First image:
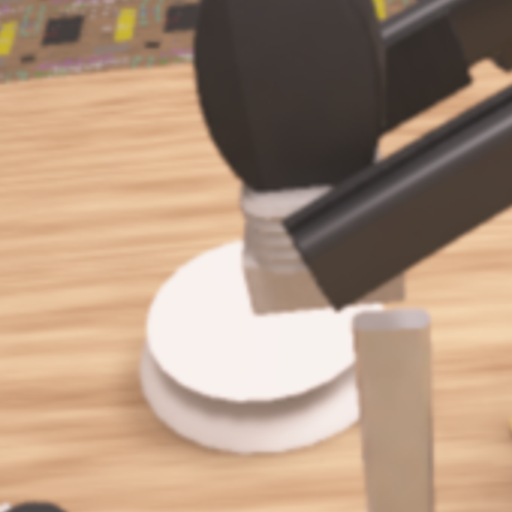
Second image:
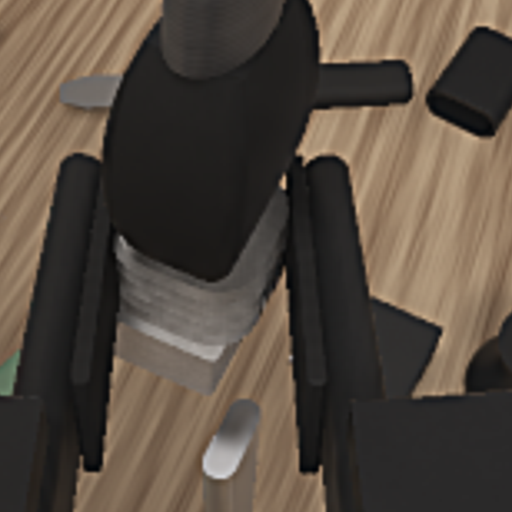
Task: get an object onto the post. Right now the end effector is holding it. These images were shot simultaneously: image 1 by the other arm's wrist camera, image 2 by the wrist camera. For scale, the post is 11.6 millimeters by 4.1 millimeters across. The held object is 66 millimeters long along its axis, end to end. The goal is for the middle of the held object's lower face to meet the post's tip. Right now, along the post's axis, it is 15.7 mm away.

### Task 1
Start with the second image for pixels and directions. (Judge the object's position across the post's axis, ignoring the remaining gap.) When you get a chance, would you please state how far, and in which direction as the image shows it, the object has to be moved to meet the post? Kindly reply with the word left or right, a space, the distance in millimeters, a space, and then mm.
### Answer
right 4.0 mm
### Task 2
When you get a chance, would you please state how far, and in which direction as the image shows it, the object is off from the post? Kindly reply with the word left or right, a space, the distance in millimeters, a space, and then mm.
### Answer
left 4.0 mm
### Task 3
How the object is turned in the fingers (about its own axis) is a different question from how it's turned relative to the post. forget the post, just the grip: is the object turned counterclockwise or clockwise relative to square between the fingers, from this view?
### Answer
clockwise
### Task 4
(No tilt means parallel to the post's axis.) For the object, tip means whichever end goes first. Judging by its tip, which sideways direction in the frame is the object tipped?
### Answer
Left
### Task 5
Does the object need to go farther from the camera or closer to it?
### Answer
Closer to the camera, by 10.2 mm.
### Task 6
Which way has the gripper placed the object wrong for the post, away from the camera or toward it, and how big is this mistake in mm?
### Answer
Away from the camera, 10.2 mm.
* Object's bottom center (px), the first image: [329, 278]
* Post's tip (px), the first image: [390, 319]
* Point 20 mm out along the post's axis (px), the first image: [385, 213]
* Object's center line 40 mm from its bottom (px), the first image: [282, 16]
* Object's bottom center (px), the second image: [197, 309]
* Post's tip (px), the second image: [232, 438]
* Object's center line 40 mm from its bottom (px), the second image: [218, 77]
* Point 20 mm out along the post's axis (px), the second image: [234, 373]
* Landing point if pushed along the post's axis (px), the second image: [199, 365]
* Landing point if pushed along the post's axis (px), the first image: [337, 361]
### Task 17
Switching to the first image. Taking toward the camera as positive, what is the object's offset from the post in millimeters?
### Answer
7.6 mm
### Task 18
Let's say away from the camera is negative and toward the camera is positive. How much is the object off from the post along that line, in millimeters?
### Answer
+7.6 mm
